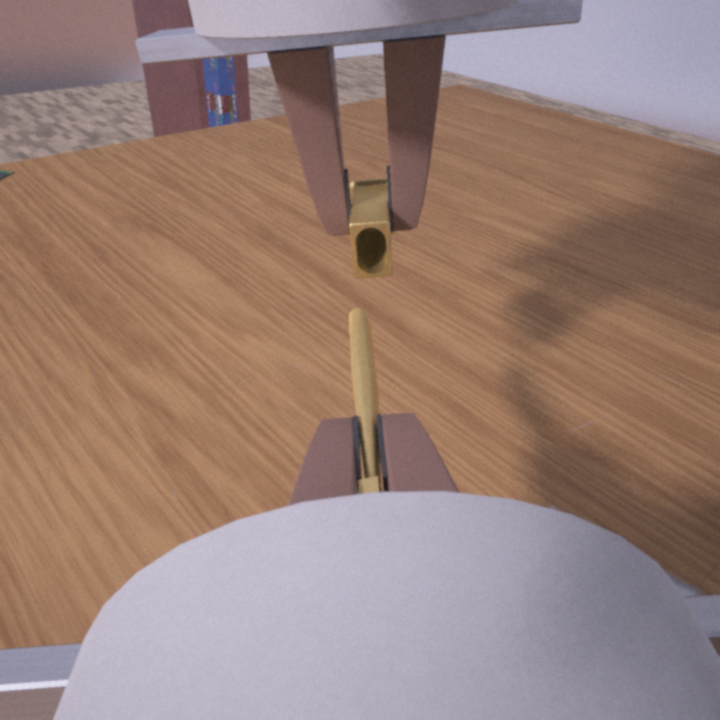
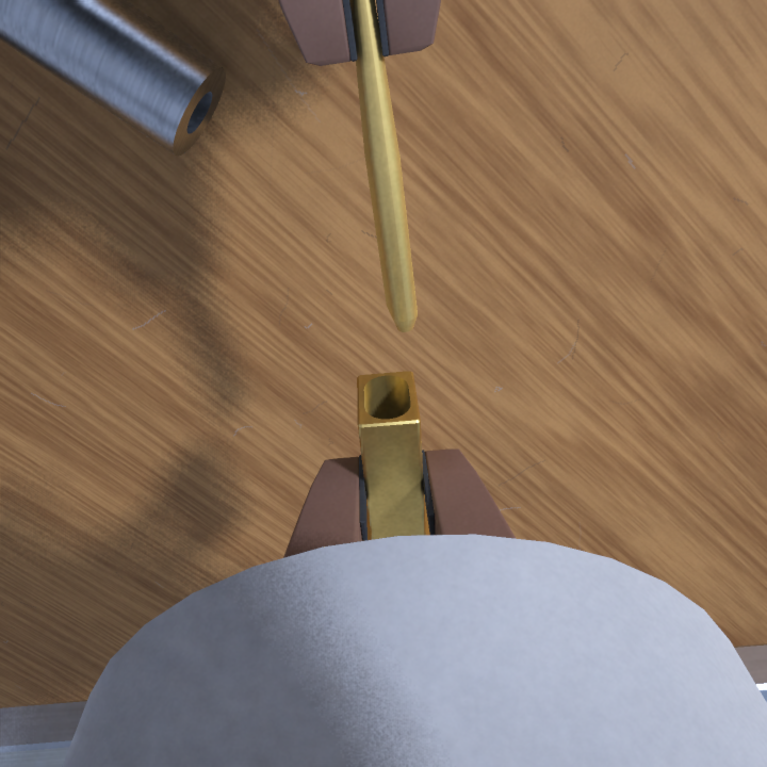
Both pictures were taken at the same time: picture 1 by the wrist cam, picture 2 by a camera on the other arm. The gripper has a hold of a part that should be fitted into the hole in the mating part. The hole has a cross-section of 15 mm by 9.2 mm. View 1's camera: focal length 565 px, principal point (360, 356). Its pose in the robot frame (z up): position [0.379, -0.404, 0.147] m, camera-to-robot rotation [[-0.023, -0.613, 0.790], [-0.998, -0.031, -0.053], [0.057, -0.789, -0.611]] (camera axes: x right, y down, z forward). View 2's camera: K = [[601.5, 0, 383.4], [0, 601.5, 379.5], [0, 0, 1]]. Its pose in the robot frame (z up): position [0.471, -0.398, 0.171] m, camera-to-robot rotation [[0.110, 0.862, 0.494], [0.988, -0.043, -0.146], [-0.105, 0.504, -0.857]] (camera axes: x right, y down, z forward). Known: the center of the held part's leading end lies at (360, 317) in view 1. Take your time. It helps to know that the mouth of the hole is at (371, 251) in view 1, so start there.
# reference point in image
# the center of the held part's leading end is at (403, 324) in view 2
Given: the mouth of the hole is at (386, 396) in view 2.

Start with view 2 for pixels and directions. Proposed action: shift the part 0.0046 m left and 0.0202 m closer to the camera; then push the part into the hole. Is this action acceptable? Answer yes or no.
No. Tilt the part's rear end 3 deg right, pivoting on its leading end. Turn it 9 deg clockwise, as seen from its rear end. Then make that move, and guide it straight in.

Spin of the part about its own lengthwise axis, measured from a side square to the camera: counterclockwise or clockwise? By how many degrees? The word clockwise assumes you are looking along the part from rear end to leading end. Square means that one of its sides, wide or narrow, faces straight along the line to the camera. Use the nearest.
counterclockwise, 10 deg

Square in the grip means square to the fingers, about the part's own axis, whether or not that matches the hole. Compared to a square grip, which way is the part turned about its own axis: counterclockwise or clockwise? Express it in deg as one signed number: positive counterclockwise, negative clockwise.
10
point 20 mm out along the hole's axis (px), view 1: (371, 280)
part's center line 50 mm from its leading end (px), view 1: (367, 418)
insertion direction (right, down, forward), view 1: [0.02, -0.55, 0.83]
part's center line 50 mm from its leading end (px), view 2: (372, 81)
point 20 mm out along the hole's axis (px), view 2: (379, 307)
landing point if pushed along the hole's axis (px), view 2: (404, 343)
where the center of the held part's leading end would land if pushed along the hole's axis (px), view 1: (360, 310)
